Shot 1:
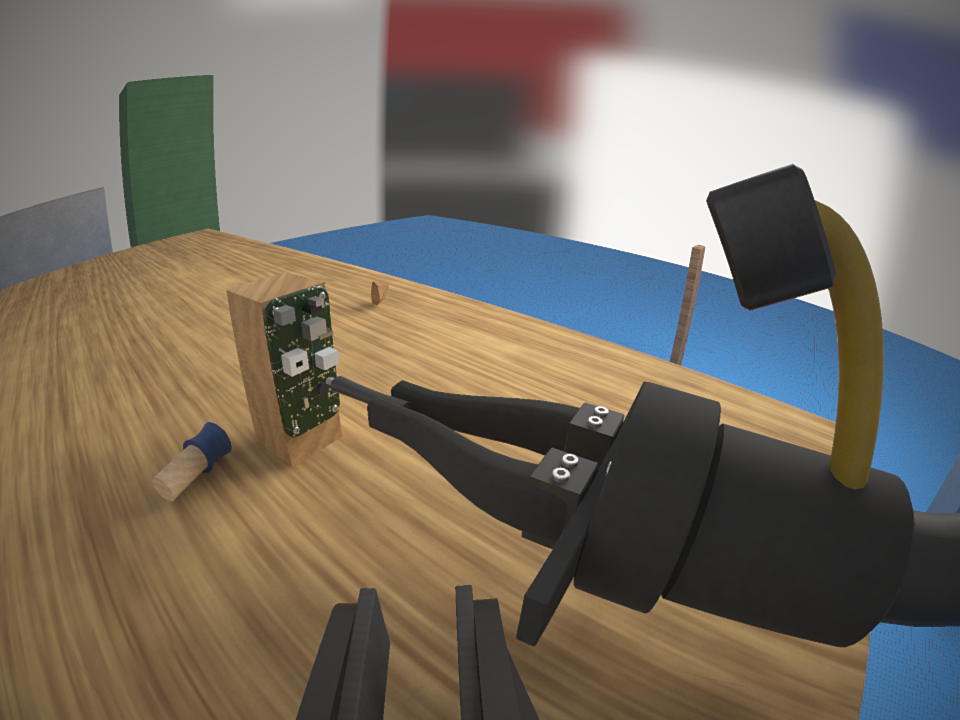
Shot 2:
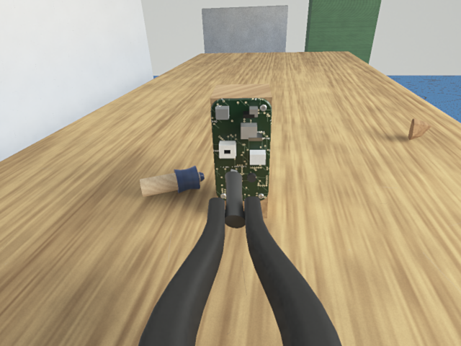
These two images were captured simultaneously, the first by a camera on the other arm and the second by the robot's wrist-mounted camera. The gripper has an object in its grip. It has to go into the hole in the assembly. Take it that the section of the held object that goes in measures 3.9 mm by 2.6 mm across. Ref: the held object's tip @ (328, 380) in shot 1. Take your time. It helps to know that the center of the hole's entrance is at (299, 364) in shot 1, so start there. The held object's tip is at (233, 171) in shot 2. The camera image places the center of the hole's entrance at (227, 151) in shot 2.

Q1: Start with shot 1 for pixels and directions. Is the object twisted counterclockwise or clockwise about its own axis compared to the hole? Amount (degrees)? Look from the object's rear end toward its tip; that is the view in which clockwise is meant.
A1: Hard to tell from this view: probably between 27° clockwise and 12° counterclockwise. A closer look or another angle would help.

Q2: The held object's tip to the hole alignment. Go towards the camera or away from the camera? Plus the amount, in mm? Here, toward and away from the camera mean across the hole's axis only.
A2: 7.1 mm towards

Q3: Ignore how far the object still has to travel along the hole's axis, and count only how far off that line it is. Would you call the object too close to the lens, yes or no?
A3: No

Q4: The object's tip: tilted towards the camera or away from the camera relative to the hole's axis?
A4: towards

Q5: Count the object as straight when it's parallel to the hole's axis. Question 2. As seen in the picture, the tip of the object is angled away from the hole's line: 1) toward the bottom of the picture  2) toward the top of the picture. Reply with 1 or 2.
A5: 1

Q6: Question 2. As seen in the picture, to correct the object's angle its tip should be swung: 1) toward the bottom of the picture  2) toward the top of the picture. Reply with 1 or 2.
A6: 2

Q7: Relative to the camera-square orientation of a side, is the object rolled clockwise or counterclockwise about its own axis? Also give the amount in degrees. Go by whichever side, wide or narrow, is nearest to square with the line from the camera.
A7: Can't tell exactly from this view: probably between 11° clockwise and 28° counterclockwise. A closer look or another angle would help.

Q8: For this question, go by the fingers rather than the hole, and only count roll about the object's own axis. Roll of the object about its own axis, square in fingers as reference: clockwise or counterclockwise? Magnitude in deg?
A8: Hard to tell from this view: somewhere between 41° clockwise and 2° clockwise. I'd look again from closer, or from another side.
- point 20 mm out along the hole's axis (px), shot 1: (324, 376)
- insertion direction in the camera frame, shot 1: [-0.83, -0.28, 0.48]
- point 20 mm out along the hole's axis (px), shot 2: (224, 166)
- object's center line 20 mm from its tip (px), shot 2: (234, 189)
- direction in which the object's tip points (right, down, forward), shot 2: [-0.01, -0.50, 0.87]
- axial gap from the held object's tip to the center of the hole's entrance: 16.6 mm
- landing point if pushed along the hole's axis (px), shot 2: (234, 159)
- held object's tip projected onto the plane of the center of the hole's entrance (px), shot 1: (308, 370)
